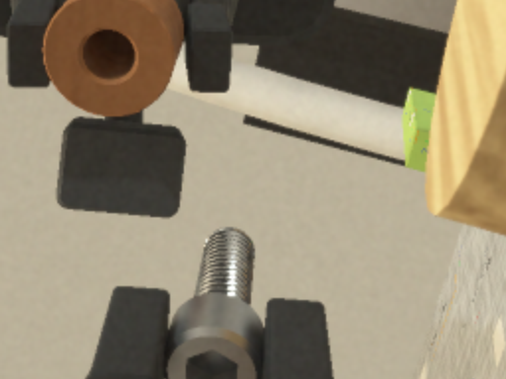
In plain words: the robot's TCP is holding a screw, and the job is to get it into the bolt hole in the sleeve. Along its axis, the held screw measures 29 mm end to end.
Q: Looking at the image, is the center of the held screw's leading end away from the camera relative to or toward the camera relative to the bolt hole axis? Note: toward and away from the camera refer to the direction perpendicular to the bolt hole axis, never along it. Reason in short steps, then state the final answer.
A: Leading end at (229, 248), bolt hole at (108, 56)
Gap along the axis ≈ 21.8 mm
Pushed straight in, it lands at (235, 182)
Its miss has a component of 86.4 px away from the camera
Scale that way ≈ 5.25 px/mm
Offset = 86.4 / 5.25 = 16.5 mm
Final answer: away
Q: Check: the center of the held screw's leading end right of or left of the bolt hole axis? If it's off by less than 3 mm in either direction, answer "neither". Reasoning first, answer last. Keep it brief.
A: Leading end at (229, 248), bolt hole at (108, 56)
Gap along the axis ≈ 21.8 mm
Pushed straight in, it lands at (235, 182)
Its miss has a component of 157.9 px right
Scale that way ≈ 5.74 px/mm
Offset = 157.9 / 5.74 = 27.5 mm
Final answer: right
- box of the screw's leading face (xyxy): [205, 226, 254, 270]
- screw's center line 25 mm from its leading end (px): (214, 354)
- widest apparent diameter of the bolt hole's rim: 54 px
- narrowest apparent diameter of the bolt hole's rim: 49 px
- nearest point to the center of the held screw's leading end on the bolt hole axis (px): (80, 103)
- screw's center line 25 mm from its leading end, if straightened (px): (219, 355)
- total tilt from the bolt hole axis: 2°
